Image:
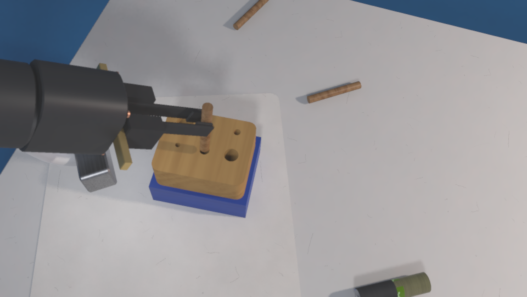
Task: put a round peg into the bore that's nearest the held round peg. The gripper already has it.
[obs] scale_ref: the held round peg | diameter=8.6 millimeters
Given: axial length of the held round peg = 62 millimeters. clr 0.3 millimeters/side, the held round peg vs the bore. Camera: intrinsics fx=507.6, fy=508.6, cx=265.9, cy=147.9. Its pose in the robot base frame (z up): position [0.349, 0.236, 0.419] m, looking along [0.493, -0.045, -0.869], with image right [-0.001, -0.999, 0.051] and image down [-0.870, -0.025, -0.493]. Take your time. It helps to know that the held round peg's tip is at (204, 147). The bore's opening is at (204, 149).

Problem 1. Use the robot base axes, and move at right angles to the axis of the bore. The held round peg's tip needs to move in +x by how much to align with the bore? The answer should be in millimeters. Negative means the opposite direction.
1.4
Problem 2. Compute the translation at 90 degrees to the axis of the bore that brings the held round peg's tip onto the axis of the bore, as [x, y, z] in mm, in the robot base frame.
[1.4, 0.5, 0.0]
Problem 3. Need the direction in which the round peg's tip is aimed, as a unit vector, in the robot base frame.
[-0.02, 0.09, -1.00]
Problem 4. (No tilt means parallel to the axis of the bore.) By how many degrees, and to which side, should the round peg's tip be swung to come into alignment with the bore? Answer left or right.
5 degrees, right
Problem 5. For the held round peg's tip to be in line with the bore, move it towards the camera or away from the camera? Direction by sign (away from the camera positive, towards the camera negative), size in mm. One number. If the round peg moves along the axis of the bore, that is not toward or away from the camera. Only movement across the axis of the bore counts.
1.5
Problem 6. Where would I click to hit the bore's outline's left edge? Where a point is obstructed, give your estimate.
(199, 150)
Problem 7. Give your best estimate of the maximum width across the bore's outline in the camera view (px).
10 px
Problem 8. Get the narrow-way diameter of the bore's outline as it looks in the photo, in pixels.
9 px
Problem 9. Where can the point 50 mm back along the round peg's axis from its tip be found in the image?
(206, 115)
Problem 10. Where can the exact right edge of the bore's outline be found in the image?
(209, 149)
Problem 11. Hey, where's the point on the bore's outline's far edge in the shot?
(203, 145)
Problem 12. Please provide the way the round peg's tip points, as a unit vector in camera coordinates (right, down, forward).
[-0.14, 0.50, 0.85]
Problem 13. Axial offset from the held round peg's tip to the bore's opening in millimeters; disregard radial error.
6.6 mm
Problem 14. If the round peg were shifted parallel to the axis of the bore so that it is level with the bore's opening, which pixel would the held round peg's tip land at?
(204, 151)
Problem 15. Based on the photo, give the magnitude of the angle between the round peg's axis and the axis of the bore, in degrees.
5°
